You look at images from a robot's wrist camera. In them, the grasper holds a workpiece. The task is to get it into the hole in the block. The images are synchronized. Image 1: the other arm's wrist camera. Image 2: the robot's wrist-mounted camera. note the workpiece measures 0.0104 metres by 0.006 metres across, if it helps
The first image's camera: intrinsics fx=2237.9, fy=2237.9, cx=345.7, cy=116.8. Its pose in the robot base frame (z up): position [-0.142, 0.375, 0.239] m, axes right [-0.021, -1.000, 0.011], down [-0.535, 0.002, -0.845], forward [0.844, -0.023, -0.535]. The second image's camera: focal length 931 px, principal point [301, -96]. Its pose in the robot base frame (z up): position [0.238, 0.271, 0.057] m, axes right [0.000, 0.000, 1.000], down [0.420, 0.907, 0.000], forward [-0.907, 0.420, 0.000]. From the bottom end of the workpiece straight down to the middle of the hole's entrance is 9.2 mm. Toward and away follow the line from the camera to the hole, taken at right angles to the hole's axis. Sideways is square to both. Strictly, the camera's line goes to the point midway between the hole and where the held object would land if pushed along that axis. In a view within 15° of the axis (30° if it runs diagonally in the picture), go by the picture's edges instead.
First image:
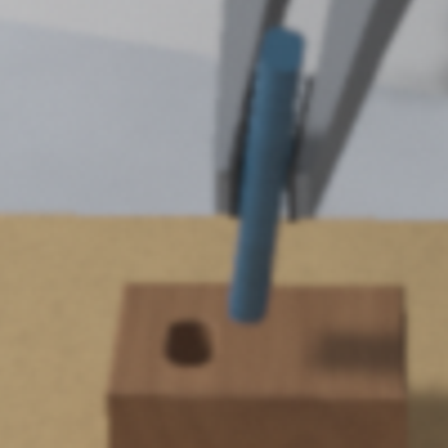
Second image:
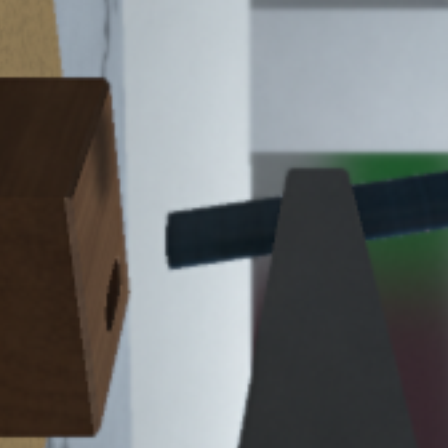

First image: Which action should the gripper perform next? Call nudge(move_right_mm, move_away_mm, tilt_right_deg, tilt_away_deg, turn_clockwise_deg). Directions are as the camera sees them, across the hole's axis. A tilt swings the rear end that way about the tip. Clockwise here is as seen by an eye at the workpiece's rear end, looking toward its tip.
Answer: nudge(-9.0, 2.4, -6, 5, -5)
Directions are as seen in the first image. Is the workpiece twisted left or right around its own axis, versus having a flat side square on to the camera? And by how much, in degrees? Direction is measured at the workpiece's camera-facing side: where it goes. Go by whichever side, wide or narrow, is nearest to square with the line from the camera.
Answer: 3 degrees left
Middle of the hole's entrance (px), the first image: [190, 342]
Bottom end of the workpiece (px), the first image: [249, 302]
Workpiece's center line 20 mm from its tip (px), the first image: [263, 199]
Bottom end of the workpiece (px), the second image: [169, 240]
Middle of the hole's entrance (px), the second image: [113, 292]
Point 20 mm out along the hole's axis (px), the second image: [238, 292]
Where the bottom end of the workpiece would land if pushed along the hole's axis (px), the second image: [111, 240]
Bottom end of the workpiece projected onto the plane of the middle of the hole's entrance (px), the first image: [250, 350]
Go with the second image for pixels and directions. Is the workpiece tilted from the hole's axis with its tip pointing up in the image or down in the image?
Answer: Down
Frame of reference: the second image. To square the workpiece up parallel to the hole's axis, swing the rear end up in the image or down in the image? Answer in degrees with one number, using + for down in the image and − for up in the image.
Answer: 8
